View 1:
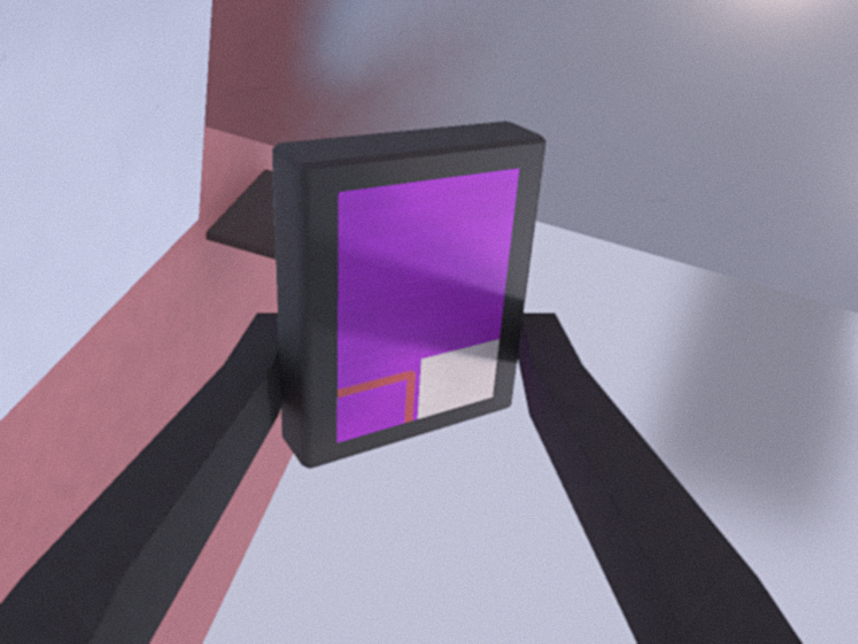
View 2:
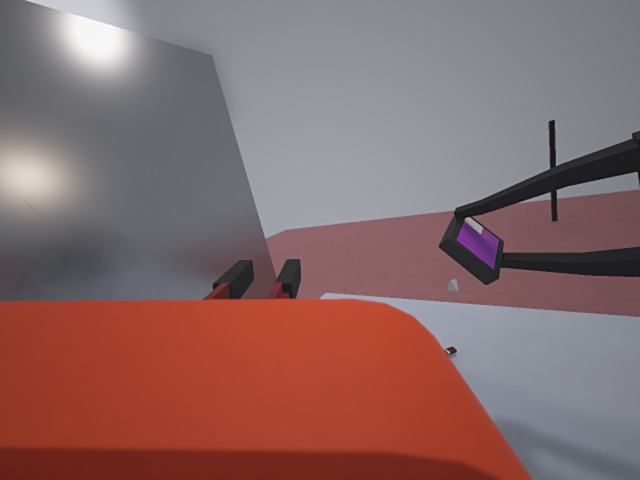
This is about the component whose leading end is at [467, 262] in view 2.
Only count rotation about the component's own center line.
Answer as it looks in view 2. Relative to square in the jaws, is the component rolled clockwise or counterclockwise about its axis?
Counterclockwise
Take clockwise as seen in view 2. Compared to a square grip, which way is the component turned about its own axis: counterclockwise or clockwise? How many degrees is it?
31 degrees counterclockwise
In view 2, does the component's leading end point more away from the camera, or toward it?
Toward
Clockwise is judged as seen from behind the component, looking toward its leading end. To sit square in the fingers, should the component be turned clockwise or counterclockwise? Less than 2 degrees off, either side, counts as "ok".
Counterclockwise
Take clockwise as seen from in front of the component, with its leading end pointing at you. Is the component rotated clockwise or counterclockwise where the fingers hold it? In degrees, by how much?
31 degrees counterclockwise
